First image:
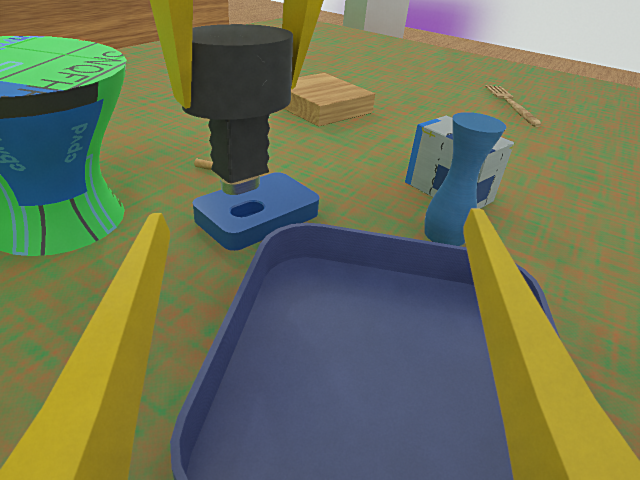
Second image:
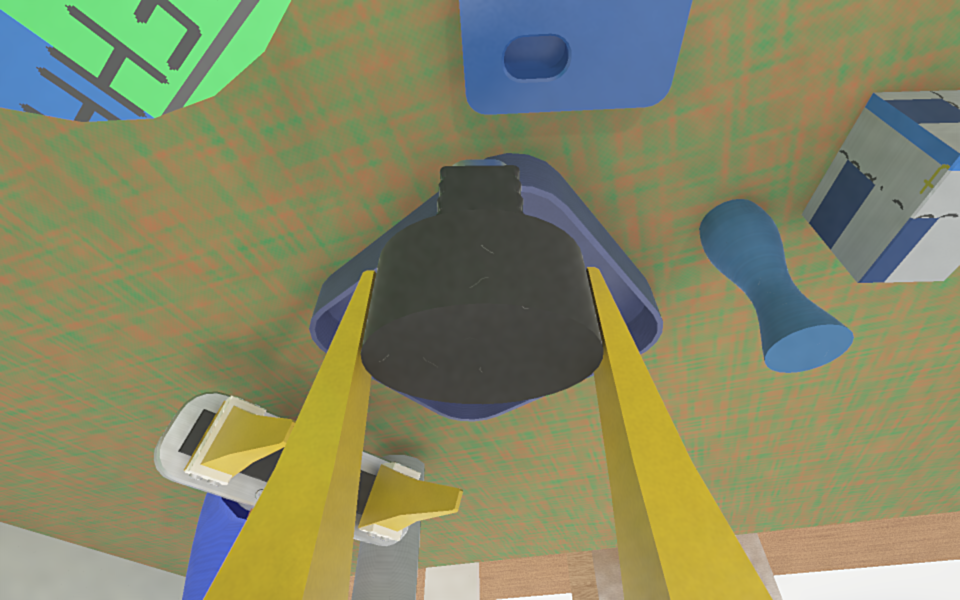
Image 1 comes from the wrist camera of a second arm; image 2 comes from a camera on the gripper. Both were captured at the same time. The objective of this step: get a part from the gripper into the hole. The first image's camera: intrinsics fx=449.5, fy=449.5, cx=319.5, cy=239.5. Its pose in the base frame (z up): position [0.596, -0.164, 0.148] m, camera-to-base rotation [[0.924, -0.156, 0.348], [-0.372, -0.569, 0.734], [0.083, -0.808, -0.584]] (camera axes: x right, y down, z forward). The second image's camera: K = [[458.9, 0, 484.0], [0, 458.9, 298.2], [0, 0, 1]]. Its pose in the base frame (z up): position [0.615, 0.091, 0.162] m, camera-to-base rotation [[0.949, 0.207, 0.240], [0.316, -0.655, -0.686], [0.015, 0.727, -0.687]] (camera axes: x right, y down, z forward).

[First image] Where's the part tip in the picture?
(240, 187)
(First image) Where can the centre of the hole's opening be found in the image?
(247, 208)
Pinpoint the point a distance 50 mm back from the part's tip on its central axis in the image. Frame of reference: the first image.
(238, 79)
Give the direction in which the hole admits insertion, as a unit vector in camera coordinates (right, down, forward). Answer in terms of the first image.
[-0.08, 0.81, 0.58]
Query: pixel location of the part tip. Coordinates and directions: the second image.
(479, 175)
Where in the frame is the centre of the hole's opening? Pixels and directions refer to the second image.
(536, 59)
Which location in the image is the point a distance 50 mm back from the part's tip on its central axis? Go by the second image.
(481, 297)
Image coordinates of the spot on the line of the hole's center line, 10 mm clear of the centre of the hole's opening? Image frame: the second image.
(539, 71)
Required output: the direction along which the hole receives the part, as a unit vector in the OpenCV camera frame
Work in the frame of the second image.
[-0.01, -0.73, 0.69]
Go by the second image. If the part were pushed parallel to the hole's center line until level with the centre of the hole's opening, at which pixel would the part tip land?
(479, 128)
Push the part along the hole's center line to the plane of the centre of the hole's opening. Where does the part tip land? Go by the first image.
(241, 238)
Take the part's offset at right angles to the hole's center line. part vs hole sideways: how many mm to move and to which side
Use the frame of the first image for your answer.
3 mm, right
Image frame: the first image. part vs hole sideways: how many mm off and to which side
3 mm, left
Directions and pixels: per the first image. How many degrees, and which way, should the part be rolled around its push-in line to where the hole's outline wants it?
2° counterclockwise.
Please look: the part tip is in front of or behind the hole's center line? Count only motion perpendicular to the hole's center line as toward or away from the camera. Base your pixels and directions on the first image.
in front
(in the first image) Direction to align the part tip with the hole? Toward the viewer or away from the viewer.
away
